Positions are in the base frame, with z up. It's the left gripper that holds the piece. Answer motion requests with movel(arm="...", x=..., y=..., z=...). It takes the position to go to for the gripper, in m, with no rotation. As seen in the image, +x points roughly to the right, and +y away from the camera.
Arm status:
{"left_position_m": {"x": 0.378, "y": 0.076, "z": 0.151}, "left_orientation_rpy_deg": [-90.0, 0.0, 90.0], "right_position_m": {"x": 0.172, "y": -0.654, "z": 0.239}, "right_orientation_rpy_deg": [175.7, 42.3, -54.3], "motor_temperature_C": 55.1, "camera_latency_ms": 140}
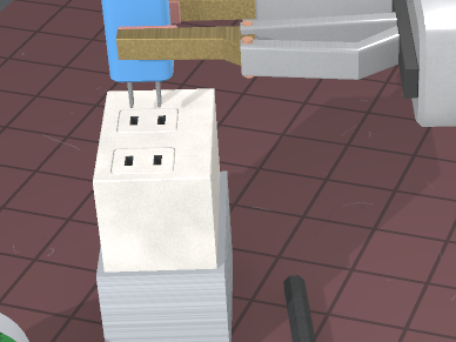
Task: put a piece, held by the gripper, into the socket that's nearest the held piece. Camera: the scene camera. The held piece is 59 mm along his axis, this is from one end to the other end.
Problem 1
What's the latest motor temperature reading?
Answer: 55.1 C
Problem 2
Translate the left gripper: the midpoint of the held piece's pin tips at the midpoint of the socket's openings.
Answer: movel(arm="left", x=0.378, y=0.076, z=0.143)
